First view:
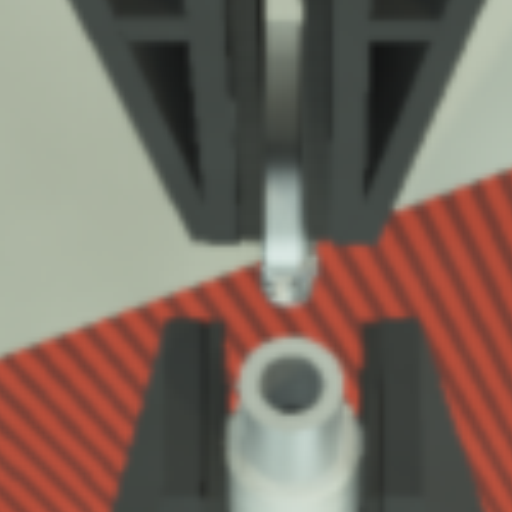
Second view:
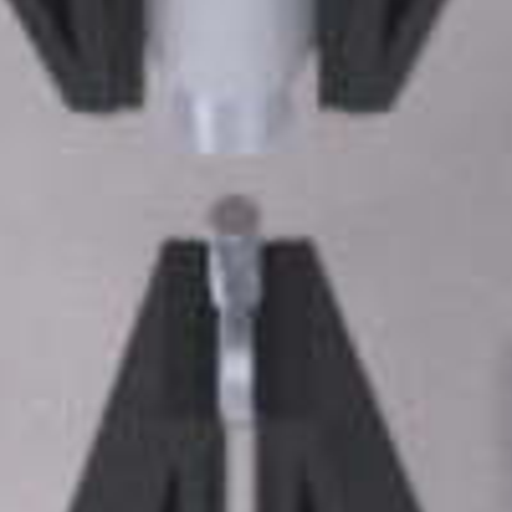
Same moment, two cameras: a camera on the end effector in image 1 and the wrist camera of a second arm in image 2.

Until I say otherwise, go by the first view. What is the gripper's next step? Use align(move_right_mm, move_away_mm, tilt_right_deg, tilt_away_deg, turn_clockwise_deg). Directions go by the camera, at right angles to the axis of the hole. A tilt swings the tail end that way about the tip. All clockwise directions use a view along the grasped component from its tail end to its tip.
align(0.0, 0.0, 0, 0, 0)
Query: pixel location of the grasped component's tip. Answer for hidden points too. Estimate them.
[288, 281]
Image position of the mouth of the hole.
[291, 384]
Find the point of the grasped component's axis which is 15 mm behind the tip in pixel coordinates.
[286, 171]
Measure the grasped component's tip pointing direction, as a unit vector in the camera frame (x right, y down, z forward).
[-0.02, 0.33, 0.94]
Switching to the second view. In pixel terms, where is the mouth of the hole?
[232, 105]
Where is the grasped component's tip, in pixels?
[234, 216]
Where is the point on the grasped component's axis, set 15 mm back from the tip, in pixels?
[236, 306]
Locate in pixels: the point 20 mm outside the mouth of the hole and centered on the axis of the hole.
[235, 240]
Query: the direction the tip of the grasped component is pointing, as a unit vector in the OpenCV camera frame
[0.00, -0.34, -0.94]
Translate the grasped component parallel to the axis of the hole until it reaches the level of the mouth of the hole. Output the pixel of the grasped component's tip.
[232, 105]
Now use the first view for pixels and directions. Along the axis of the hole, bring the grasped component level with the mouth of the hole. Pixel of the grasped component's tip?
[291, 384]
